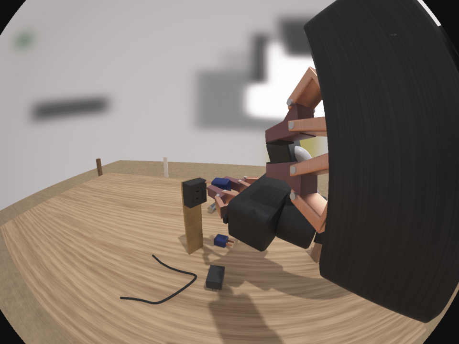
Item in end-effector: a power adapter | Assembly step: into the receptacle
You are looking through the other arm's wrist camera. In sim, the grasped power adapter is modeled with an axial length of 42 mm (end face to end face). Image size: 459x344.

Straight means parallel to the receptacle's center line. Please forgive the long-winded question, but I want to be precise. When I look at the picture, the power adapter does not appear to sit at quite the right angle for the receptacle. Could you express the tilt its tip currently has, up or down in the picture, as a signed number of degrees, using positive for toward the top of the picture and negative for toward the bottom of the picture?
-12°
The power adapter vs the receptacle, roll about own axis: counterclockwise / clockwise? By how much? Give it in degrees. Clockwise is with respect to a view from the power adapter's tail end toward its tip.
Can't tell exactly from this view: somewhere between 24° clockwise and 17° counterclockwise. I'd look again from closer, or from another side.
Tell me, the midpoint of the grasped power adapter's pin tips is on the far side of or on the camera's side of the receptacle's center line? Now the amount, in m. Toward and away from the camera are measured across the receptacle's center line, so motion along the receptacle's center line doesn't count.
Unclear from this view: somewhere between 0.0010 m to the far side and 0.0120 m to the far side. I'd look again from closer, or from another side.
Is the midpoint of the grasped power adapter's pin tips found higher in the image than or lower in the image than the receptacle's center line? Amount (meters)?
Higher, 0.0214 m
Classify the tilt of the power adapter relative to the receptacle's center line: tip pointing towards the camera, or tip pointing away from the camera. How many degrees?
Towards, 15°
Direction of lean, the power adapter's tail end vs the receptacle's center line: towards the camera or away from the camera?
Away
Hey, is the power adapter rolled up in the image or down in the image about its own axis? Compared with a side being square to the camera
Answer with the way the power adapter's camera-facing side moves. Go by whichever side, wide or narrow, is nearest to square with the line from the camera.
Down
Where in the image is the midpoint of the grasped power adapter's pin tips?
[206, 184]
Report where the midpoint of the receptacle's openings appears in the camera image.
[197, 195]
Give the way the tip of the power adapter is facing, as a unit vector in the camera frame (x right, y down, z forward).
[-0.93, -0.08, 0.36]
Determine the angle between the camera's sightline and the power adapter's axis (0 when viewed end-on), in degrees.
63°
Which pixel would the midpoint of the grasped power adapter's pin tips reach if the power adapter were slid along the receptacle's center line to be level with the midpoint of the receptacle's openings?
[203, 184]
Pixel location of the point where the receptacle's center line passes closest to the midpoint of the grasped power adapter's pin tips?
[200, 196]
